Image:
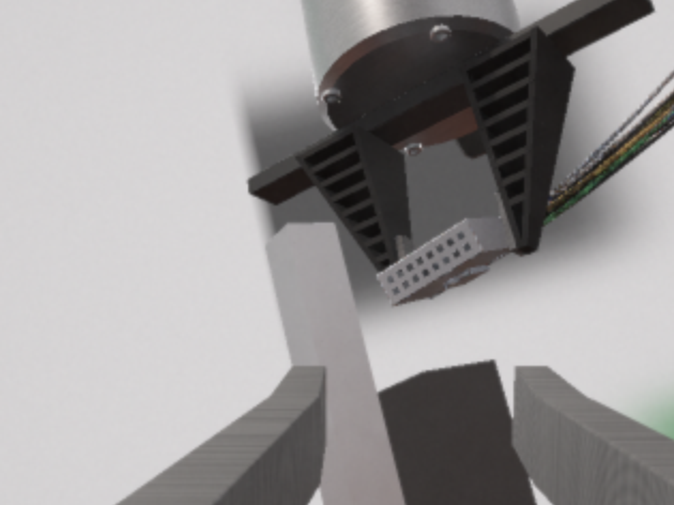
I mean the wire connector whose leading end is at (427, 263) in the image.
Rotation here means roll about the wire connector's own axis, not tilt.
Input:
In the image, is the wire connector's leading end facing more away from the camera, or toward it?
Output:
toward
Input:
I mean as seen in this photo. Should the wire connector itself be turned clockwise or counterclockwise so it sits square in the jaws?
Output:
clockwise
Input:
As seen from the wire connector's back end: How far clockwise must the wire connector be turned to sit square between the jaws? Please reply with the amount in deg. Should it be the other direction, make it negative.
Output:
-9
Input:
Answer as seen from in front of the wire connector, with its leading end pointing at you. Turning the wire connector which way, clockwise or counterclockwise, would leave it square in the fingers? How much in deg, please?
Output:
9° clockwise
